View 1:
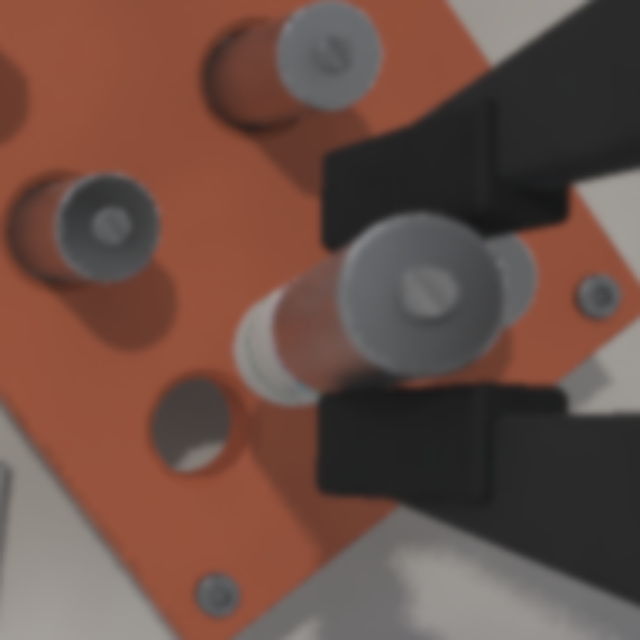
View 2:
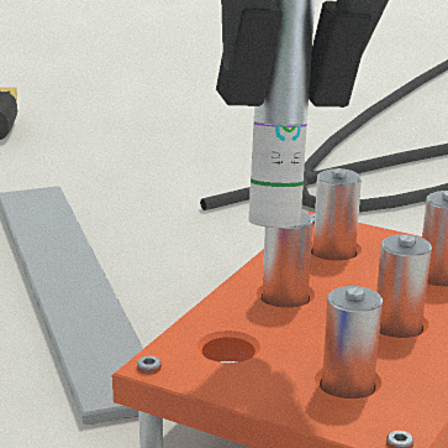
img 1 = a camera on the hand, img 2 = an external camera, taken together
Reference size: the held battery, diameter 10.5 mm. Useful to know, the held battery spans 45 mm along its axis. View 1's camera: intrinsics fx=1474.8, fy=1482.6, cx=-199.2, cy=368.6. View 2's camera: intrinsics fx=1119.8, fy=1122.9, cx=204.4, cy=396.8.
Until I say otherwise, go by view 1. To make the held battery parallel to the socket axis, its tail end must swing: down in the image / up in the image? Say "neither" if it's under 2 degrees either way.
down

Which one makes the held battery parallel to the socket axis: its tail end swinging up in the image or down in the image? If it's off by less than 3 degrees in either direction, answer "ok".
down

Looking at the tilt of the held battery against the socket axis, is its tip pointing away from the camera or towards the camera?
away

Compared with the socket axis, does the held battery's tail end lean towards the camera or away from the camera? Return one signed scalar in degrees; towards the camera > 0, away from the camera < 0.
14

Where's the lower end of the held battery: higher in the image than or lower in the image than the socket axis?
higher

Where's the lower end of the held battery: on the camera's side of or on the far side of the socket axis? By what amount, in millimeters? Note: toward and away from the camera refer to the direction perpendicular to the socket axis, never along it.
camera's side, 3.4 mm

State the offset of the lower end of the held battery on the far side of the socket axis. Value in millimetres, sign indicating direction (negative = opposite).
-3.4
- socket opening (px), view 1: [204, 428]
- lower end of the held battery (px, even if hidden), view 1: [291, 349]
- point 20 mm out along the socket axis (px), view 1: [276, 451]
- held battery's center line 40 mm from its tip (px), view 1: [407, 301]
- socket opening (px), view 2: [228, 346]
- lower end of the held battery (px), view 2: [274, 223]
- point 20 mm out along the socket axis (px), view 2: [229, 260]
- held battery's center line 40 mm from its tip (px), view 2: [286, 13]
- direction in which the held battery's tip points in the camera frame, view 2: [-0.04, 0.95, 0.32]
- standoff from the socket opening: 25.7 mm
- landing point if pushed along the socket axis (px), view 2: [270, 334]
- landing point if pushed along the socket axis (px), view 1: [196, 336]
